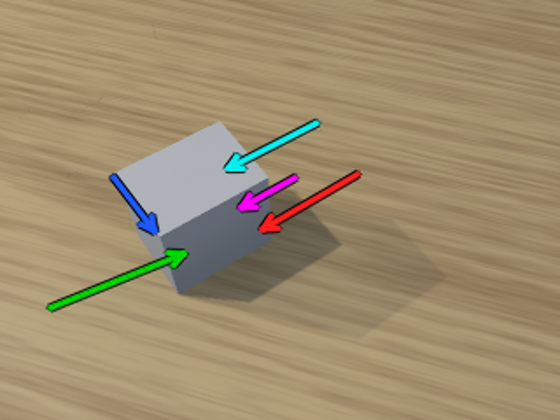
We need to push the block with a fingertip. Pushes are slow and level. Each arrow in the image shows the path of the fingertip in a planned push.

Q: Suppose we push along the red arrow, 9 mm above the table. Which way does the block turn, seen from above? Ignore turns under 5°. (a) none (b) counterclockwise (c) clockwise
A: c

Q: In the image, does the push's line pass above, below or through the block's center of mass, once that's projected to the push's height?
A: Below it

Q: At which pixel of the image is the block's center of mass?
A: (198, 208)

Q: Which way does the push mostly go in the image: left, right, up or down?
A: left

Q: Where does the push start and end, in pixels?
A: From (357, 174) to (262, 229)
